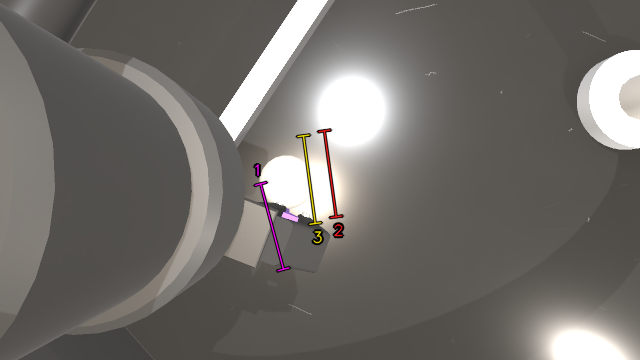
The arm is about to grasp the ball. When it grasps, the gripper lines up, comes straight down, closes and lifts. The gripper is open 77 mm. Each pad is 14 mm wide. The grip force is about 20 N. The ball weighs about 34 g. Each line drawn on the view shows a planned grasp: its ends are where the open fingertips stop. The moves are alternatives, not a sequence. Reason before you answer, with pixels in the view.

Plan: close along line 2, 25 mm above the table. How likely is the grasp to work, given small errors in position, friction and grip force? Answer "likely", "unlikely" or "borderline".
Open fingertips: [324, 130] and [336, 216]
Way in: clear.
Between the pads: nothing. They close 8 mm to the side of it.
Answer: unlikely

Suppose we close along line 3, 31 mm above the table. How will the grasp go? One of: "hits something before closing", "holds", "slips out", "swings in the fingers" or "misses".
Open fingertips: [303, 135] and [315, 223]
Way in: clear.
The fingers overlap it by 13 mm from their tips.
They meet a corner or a slope.
That's too steep for friction to hold.
Answer: slips out
